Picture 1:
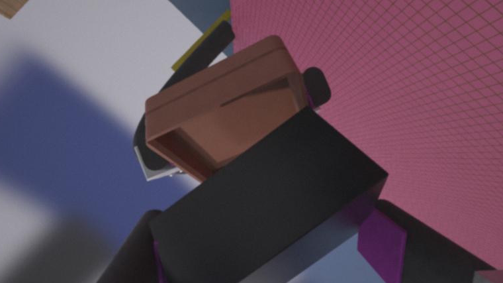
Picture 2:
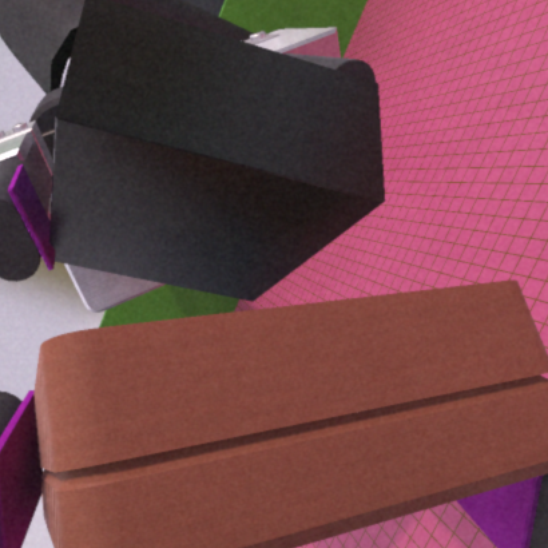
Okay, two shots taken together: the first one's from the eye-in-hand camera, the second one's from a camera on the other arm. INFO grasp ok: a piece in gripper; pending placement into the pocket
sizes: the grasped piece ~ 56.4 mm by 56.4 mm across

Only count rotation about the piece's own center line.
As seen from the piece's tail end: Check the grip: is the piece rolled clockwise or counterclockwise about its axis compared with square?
counterclockwise

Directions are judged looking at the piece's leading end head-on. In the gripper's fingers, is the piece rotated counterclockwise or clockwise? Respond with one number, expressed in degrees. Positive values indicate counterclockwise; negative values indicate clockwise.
-23

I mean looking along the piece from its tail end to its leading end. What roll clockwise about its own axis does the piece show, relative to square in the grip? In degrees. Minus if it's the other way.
-23
